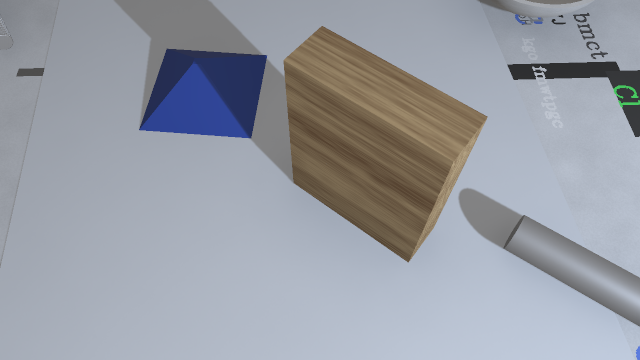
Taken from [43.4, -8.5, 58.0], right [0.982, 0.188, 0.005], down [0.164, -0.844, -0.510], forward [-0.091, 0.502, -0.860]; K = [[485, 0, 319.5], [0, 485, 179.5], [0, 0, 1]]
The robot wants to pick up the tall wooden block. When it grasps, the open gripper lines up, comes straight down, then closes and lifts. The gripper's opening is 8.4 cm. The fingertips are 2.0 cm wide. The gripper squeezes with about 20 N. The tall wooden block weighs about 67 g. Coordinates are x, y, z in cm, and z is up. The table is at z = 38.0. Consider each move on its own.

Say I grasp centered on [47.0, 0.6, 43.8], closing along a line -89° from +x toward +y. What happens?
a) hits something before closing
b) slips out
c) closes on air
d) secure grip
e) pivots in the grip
b

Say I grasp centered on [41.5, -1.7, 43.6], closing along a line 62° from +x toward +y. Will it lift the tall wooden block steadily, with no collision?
No

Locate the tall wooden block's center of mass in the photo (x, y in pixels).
[369, 157]
